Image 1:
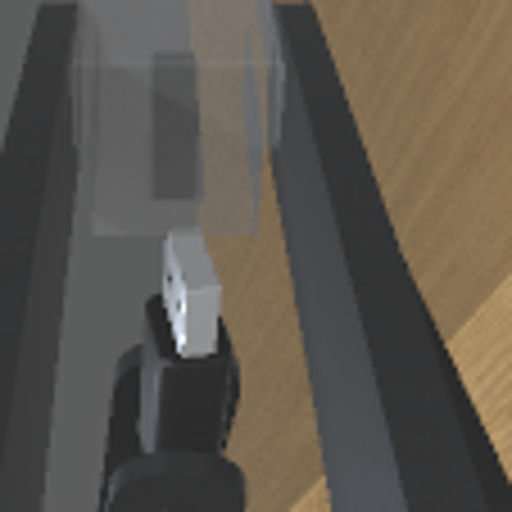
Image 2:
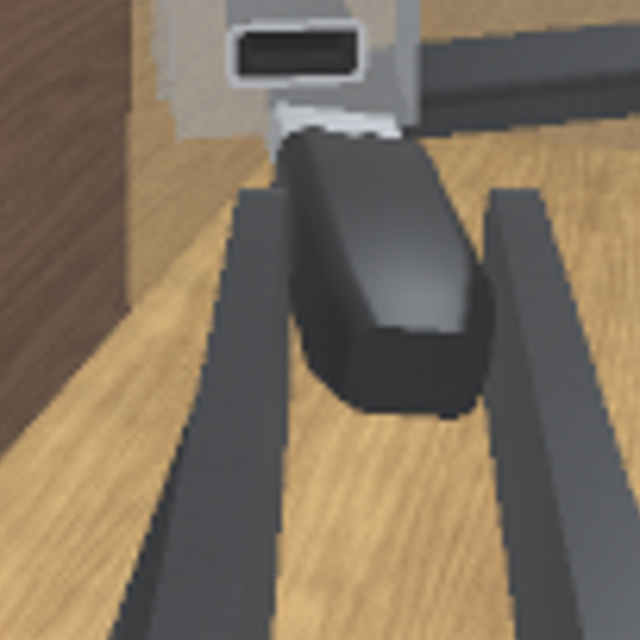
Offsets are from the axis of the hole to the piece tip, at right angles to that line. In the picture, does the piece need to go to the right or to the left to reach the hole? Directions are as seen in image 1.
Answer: It needs to go to the left.
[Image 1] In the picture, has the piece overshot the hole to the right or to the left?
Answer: It has overshot to the right.
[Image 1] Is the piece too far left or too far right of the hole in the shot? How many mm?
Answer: Right, 2.8 mm
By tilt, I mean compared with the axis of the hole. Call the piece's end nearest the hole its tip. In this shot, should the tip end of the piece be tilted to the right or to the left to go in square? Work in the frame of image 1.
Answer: It should be tilted to the left.
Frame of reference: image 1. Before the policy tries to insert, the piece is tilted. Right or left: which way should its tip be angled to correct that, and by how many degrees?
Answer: Left, 2 degrees
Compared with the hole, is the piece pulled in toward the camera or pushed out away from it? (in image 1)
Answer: Pulled in
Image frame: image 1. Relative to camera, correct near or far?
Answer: Far
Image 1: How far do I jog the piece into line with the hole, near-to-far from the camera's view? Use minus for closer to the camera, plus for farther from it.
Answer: +1.6 mm
